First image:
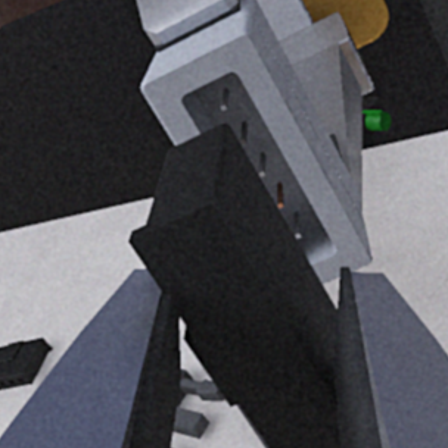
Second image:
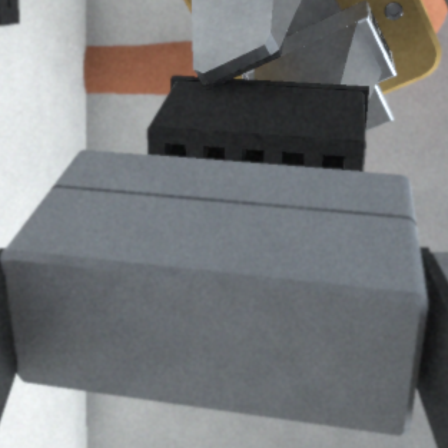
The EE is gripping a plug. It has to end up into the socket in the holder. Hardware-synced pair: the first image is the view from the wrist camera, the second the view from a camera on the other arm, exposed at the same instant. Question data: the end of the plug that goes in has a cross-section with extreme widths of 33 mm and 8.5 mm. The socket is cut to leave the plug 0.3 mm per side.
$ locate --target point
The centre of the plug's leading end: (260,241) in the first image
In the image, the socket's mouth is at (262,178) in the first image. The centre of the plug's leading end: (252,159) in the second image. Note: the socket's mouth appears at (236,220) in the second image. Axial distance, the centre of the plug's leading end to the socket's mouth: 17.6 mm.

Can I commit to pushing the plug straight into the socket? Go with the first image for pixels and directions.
Yes. It's lined up and straight, so guide it straight in.

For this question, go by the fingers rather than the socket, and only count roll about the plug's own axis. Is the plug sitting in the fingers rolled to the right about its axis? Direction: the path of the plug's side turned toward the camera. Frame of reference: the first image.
no
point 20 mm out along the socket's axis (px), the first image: (259,251)
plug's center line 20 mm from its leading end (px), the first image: (257,344)
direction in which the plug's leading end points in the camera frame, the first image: [0.02, -0.39, 0.92]
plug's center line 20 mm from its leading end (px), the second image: (266,108)
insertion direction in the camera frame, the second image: [-0.19, 0.39, -0.90]
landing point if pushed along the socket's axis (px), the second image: (235,220)
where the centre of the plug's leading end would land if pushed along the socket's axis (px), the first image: (262,179)
